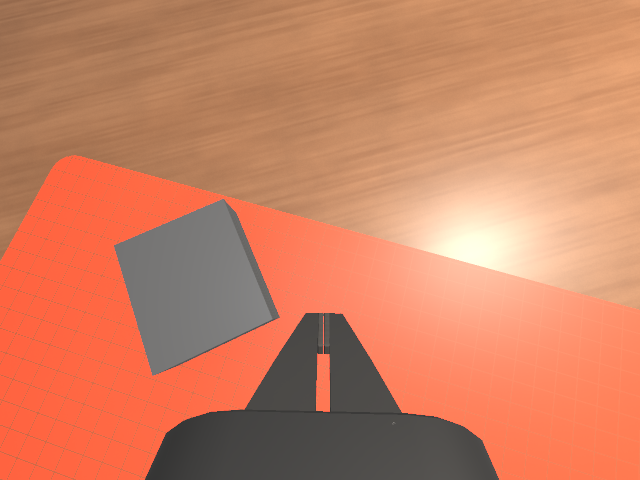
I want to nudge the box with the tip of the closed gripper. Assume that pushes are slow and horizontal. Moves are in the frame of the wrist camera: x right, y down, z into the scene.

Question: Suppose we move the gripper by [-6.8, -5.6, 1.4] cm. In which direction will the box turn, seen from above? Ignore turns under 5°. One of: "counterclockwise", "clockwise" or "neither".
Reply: counterclockwise
